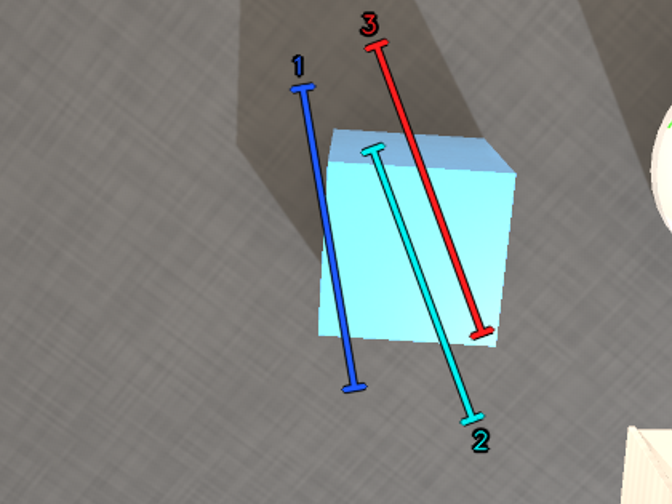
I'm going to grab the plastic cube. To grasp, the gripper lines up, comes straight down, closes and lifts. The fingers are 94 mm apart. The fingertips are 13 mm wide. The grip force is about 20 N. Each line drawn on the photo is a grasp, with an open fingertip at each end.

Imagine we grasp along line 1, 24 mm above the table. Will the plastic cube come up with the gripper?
Yes.
